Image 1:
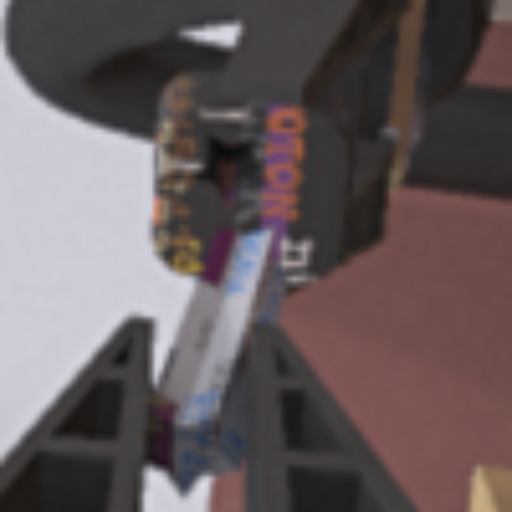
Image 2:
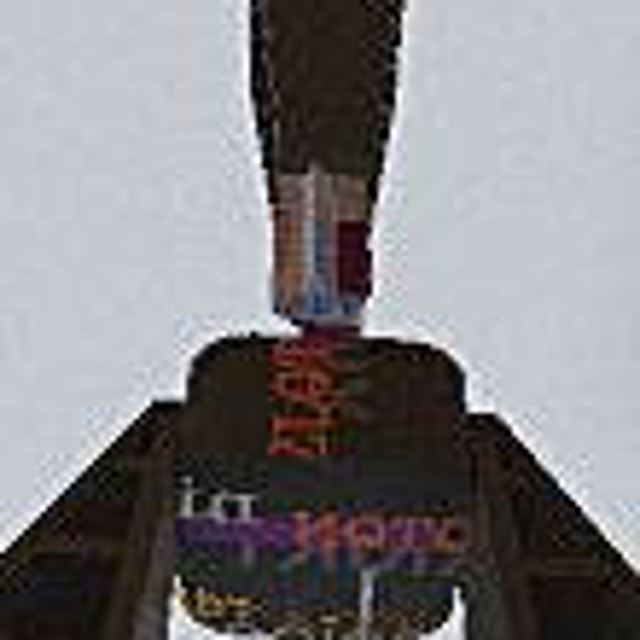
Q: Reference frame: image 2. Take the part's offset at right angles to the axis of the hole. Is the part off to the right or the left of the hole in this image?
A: The left

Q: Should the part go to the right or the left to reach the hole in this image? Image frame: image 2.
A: The right

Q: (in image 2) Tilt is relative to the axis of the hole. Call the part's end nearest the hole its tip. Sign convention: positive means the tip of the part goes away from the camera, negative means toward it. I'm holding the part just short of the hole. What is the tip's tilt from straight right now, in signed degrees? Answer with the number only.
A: -9

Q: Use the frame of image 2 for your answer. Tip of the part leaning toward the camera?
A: Yes

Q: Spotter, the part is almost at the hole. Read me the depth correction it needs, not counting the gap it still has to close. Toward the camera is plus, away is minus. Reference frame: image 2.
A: -3 mm
